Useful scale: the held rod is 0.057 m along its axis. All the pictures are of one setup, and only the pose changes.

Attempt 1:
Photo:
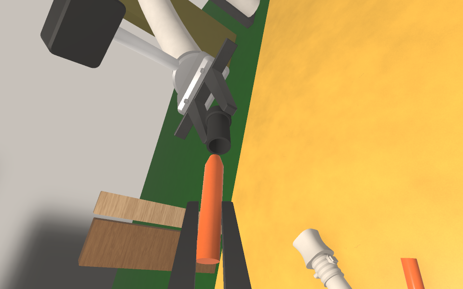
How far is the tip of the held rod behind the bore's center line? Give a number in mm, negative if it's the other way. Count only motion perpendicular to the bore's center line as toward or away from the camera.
5.8

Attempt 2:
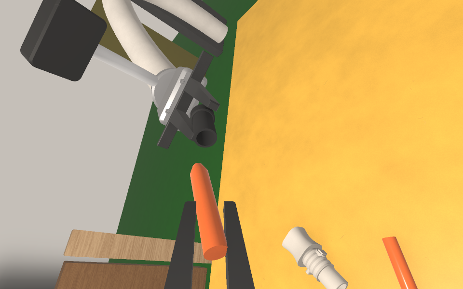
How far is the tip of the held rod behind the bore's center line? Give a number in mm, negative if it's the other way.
12.4

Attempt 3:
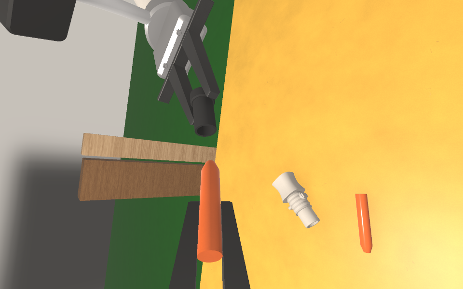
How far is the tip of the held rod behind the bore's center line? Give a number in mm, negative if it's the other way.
1.5

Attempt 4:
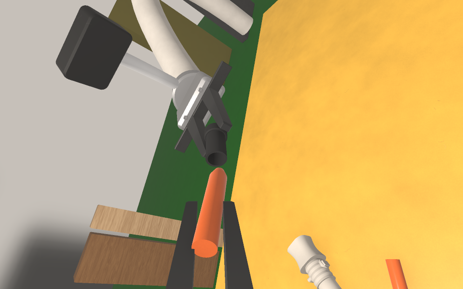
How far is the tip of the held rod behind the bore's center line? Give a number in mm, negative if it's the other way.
-0.5

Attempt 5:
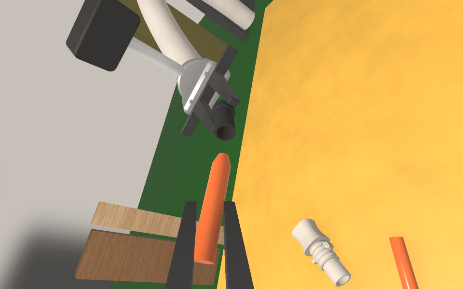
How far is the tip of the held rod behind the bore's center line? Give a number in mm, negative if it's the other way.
-3.1

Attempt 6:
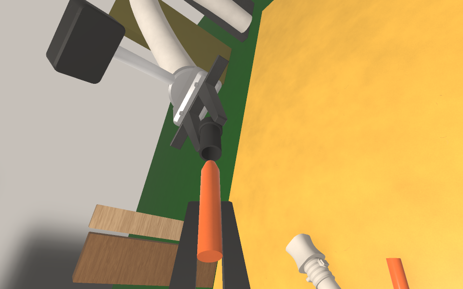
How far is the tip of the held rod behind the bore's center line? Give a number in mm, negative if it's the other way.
0.0

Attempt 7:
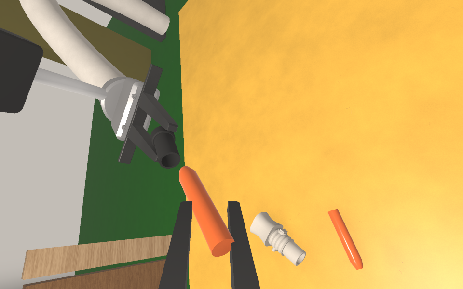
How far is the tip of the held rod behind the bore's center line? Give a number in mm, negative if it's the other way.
-7.2

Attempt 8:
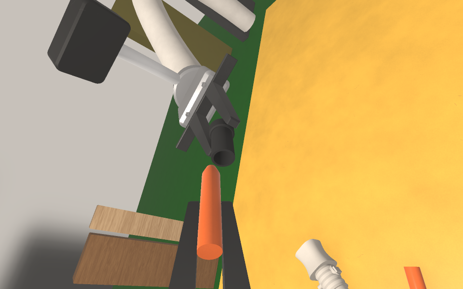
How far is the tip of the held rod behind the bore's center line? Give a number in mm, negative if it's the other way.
8.1
